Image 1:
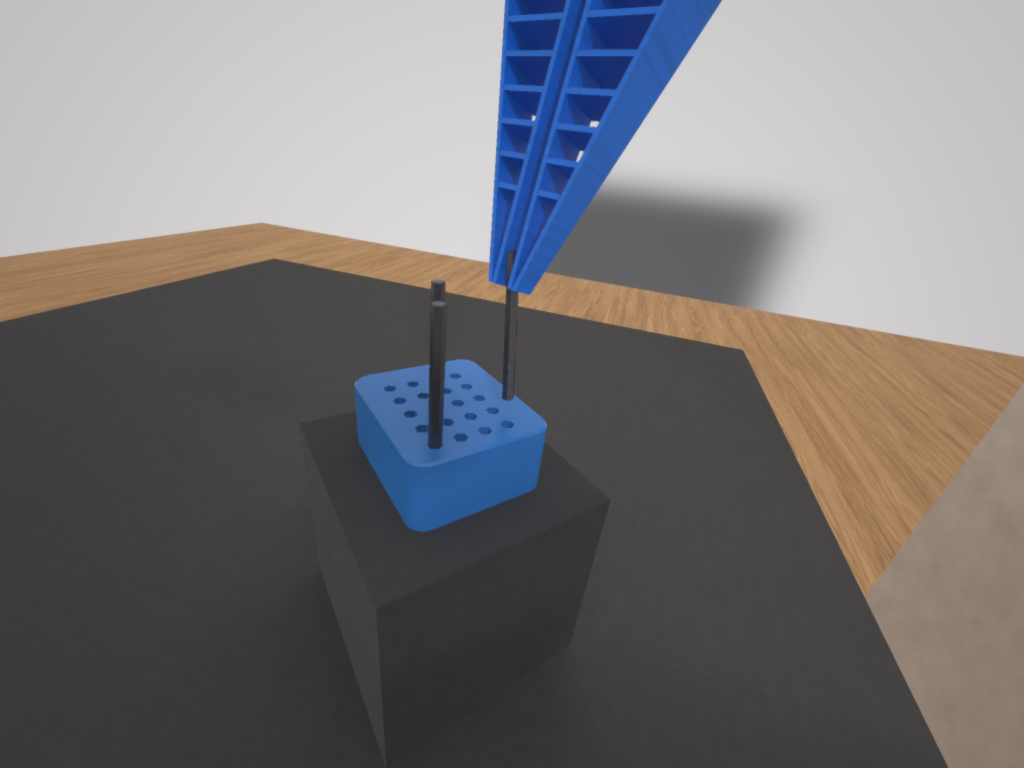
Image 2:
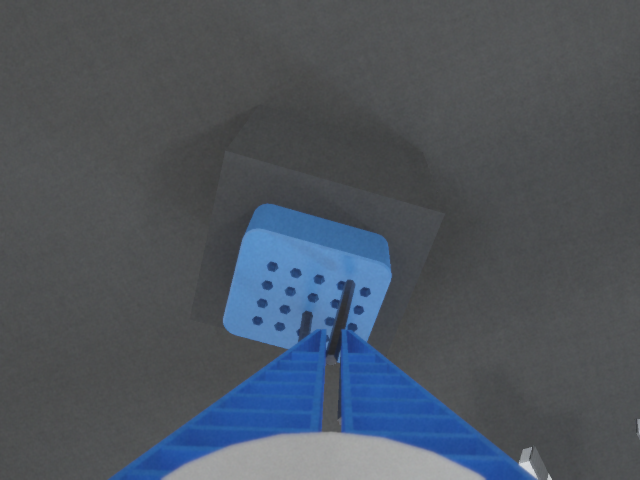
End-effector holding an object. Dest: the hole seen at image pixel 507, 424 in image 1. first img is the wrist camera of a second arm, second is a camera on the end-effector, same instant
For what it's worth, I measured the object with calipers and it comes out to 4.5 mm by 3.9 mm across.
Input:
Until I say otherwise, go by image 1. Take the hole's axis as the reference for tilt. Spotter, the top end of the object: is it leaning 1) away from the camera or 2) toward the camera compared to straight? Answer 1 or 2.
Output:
1

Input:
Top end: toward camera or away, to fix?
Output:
toward

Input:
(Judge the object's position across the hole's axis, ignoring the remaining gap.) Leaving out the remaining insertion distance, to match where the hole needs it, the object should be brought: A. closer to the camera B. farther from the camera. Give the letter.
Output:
A

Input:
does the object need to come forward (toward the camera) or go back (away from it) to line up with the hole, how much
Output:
forward, 9.0 mm

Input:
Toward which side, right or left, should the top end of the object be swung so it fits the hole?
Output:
right

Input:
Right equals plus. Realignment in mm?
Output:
0.9 mm

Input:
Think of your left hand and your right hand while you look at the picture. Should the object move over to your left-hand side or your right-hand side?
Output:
It should move over to the right-hand side.

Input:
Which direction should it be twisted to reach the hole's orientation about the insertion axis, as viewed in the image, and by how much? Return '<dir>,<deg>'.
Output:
clockwise,15

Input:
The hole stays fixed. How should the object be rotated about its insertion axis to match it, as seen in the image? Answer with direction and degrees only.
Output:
clockwise 15 degrees
